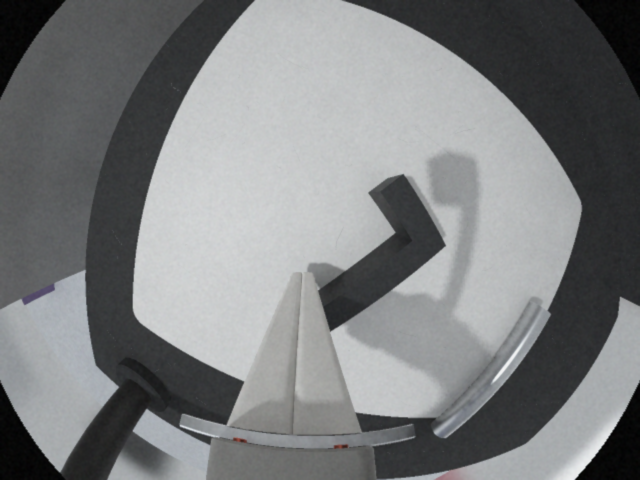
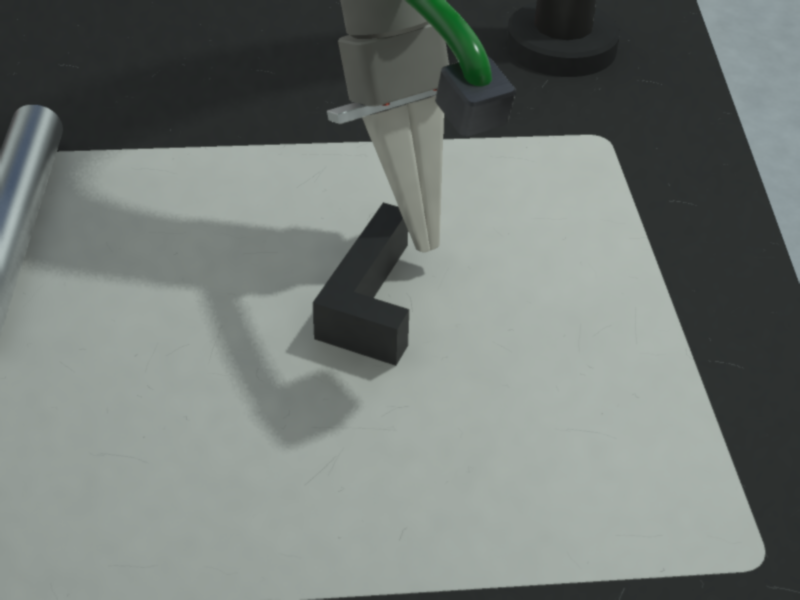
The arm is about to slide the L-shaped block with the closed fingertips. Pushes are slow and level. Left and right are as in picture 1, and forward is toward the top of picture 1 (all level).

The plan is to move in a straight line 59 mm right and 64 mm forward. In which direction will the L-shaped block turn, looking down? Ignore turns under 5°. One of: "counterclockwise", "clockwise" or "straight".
clockwise

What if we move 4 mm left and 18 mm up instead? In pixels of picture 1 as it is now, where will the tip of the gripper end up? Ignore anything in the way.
(292, 286)
